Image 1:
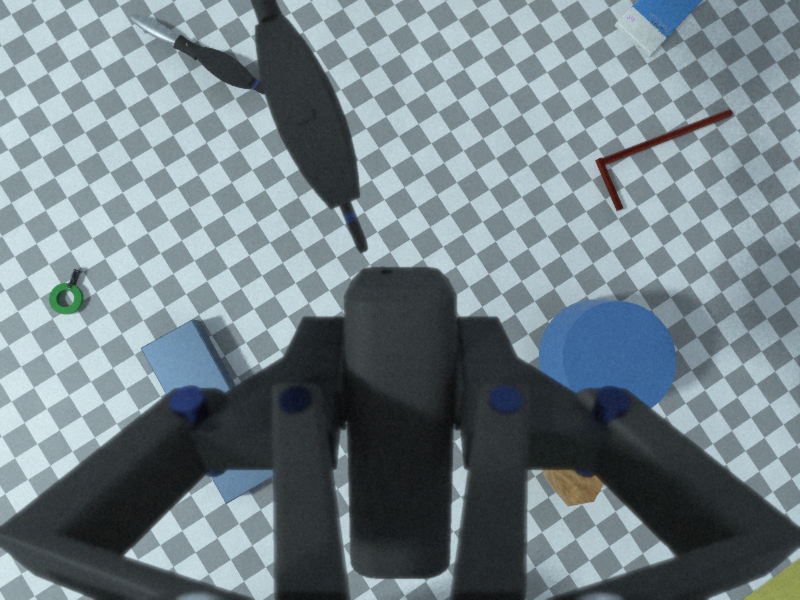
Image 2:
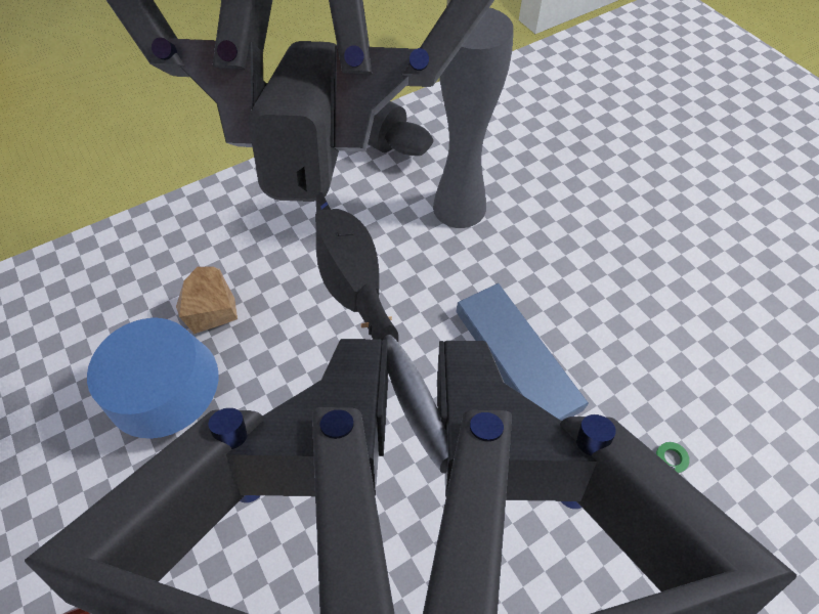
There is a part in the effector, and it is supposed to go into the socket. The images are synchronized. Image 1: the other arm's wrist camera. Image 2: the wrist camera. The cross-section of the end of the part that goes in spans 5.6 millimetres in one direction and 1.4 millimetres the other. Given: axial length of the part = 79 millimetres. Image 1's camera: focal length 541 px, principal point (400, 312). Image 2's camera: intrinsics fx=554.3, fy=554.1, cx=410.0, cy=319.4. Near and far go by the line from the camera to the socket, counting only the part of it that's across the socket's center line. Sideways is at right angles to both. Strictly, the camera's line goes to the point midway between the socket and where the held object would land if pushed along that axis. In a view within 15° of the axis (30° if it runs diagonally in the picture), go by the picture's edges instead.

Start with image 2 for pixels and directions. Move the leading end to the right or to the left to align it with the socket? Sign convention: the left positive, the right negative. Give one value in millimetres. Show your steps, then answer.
Leading end at (317, 200), socket at (301, 179)
Gap along the axis ≈ 3.1 mm
Pushed straight in, it lands at (319, 194)
Its miss has a component of 21.8 px to the right
Scale that way ≈ 4.24 px/mm
Offset = 21.8 / 4.24 = 5.1 mm
So: +5.1
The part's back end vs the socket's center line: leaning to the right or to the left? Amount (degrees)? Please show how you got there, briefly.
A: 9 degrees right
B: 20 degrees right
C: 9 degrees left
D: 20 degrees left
Leading end at (317, 200)
50 mm back along its center line: (382, 333)
If it were straight, that would be at (277, 346)
The difference has a component of 95.5 px to the right
At about 5.69 px/mm, that's 95.5 / 5.69 = 16.8 mm
Its back end leans asin(16.8 / 50) = 20° that way, so its leading end points to the left
So: B
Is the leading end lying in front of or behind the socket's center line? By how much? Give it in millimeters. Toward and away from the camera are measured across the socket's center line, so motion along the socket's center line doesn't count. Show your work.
Image 2: leading end at (317, 200), socket at (301, 179)
Image 1: leading end at (364, 250), socket at (387, 271)
Let g be the gap along the axis, d the offset away from image 2's camera, and s the offset to the right in image 2
s ≈ 5.1 mm
In image 2 it looks 3.3 mm out along the axis: 0.5 g + 0.87 d - 0.03 s = 3.3
In image 1 it looks 3.7 mm out along the axis: 0.99 g + 0.15 d + 0.06 s = 3.7
Solving: g = 3.1 mm, d = 2.2 mm
So: 2.2 mm behind
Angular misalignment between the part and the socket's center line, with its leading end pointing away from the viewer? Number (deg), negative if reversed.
+8
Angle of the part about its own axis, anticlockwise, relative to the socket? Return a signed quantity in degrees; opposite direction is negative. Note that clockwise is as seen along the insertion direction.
-4
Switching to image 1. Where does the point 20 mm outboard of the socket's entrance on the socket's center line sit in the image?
(386, 153)
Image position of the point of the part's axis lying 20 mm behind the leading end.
(321, 143)
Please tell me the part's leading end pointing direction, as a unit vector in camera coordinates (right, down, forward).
[0.36, 0.90, 0.24]
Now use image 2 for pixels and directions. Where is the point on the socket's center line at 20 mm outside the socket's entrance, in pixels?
(286, 224)
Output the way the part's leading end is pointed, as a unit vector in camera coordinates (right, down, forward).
[-0.35, -0.62, 0.70]
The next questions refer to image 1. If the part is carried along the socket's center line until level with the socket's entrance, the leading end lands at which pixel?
(365, 267)
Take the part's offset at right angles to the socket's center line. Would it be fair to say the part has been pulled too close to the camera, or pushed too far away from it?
pushed
